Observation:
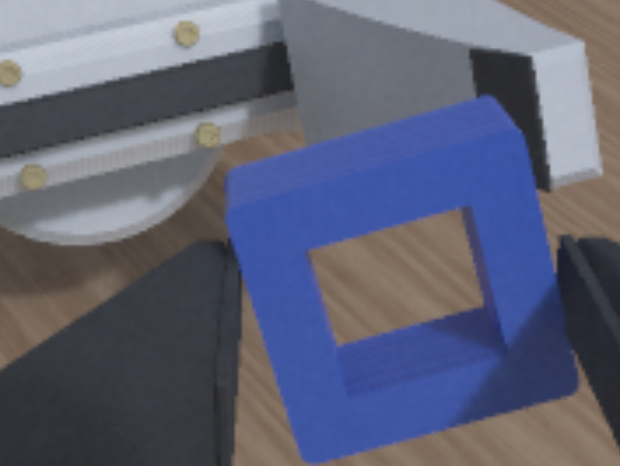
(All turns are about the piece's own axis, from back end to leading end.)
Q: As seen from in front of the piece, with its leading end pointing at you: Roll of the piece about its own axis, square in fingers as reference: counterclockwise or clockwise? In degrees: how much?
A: 15.3° clockwise
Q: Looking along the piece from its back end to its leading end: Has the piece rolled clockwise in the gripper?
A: no
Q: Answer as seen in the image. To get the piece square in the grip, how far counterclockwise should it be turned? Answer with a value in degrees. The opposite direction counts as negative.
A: -15.3
